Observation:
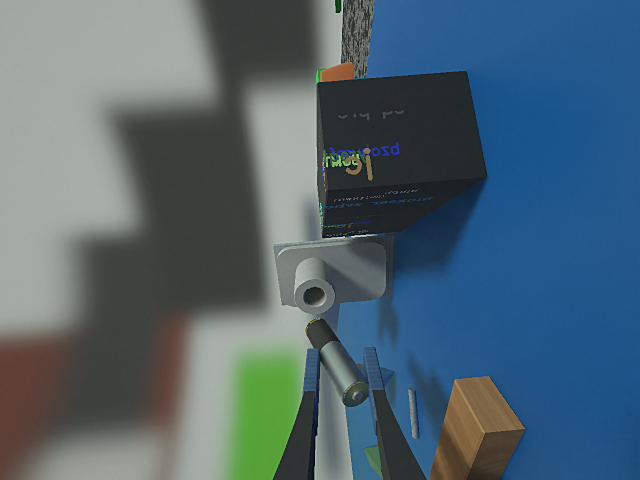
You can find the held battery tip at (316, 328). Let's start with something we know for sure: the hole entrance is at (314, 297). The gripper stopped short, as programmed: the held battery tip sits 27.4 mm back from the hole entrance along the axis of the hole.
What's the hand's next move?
Tilt the held battery's tail end 18.9° left, pivoting on its leading end. Shift the held battery 5 mm toward the camera. Then push it straight in.
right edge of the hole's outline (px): (325, 296)
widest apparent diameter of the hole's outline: 21 px
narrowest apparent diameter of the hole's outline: 18 px
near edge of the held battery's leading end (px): (315, 318)
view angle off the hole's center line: 32.1°
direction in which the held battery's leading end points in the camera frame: [-0.36, -0.30, 0.88]
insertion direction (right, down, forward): [-0.04, -0.35, 0.94]
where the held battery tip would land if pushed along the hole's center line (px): (314, 302)
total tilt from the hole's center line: 18.9°
